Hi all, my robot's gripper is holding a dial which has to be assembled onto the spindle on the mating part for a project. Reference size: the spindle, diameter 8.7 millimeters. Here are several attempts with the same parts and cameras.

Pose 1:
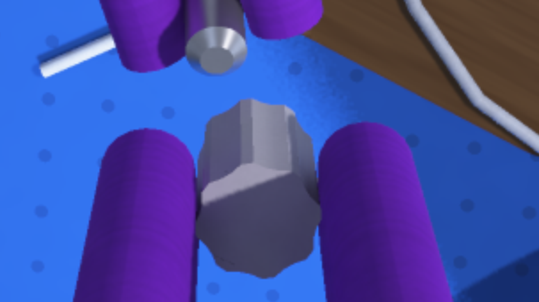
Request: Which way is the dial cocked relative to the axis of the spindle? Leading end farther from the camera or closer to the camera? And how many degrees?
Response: 15° farther
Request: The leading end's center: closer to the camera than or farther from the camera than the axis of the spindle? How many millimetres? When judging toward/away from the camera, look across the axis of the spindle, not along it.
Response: 1 mm closer

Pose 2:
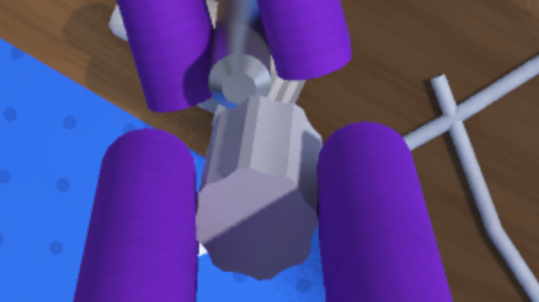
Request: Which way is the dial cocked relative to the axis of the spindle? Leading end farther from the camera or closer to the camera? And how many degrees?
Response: 2° closer
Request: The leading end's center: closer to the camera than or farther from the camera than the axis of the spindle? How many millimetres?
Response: 0 mm

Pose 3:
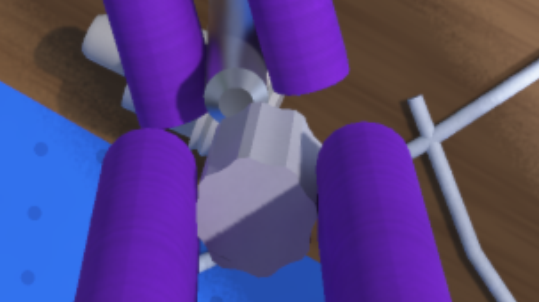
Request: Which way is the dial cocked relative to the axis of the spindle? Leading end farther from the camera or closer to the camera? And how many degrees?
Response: 3° farther
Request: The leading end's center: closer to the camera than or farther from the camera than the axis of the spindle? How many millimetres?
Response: 2 mm farther

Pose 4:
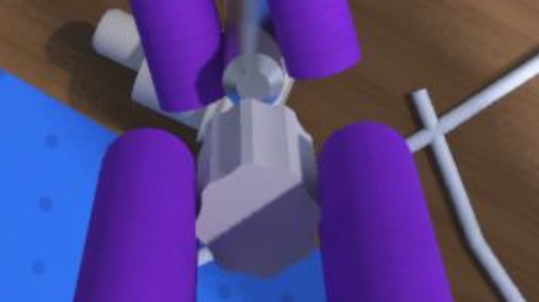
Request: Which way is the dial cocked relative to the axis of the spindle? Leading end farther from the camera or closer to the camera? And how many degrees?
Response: 0°
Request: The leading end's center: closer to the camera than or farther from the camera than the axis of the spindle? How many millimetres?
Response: 0 mm

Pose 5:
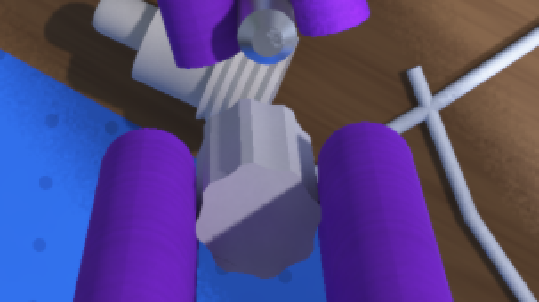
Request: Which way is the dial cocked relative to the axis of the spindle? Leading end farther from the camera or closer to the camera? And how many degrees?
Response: 0°
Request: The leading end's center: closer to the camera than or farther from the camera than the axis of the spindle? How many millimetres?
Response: 3 mm farther

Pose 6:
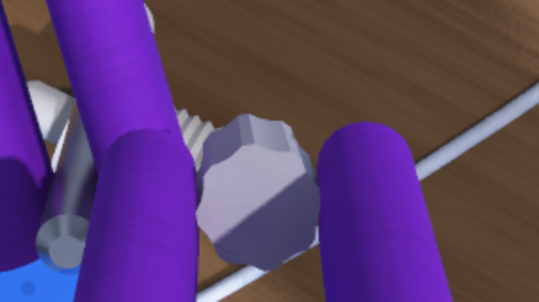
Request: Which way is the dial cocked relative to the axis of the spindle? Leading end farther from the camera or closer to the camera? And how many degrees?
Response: 13° farther
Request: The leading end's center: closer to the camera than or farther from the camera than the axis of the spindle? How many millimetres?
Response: 15 mm closer

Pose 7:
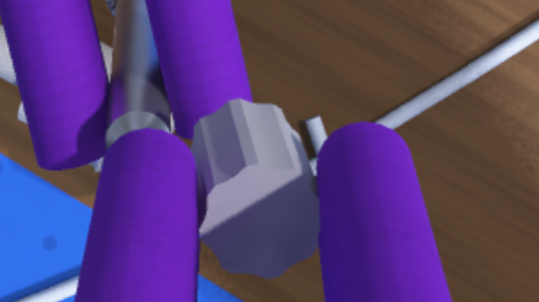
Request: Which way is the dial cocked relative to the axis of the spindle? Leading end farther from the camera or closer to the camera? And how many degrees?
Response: 0°
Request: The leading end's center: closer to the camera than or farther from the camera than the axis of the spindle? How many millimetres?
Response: 2 mm closer

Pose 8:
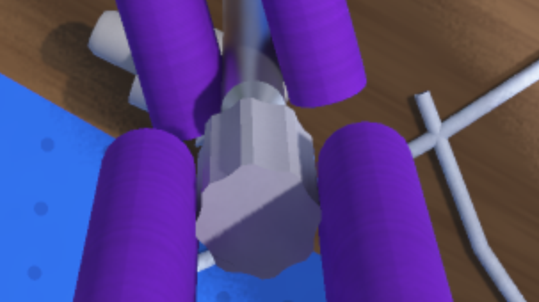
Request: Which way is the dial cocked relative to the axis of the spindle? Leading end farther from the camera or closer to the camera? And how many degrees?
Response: 0°
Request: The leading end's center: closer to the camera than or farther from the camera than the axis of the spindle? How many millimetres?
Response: 0 mm
